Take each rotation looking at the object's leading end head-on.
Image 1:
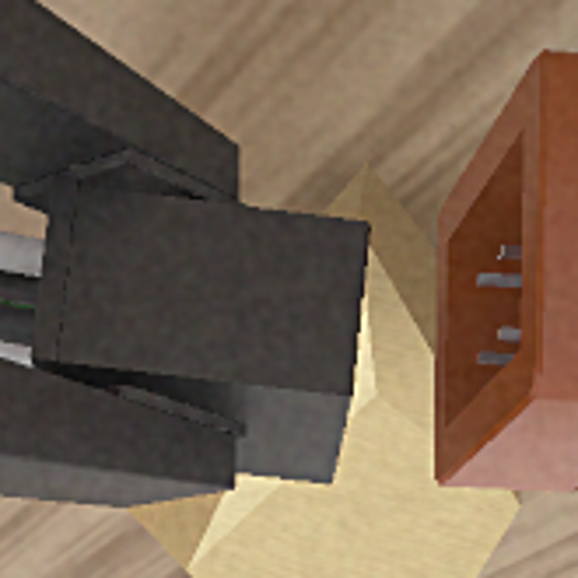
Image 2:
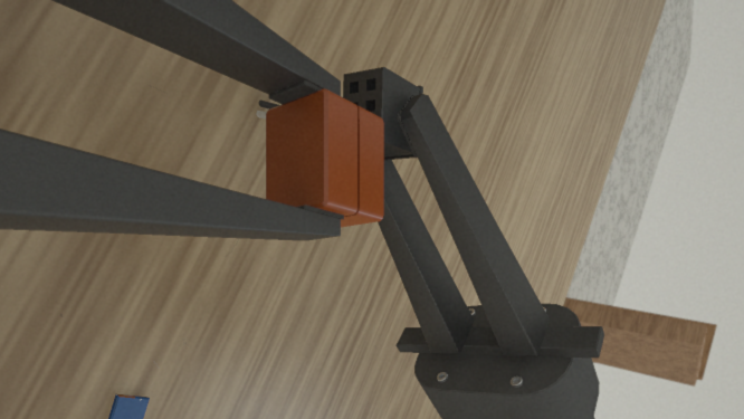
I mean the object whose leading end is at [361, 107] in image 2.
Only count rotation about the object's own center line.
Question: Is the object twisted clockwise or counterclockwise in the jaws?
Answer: clockwise

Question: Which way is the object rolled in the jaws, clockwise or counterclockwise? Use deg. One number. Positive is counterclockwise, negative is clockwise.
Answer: -6
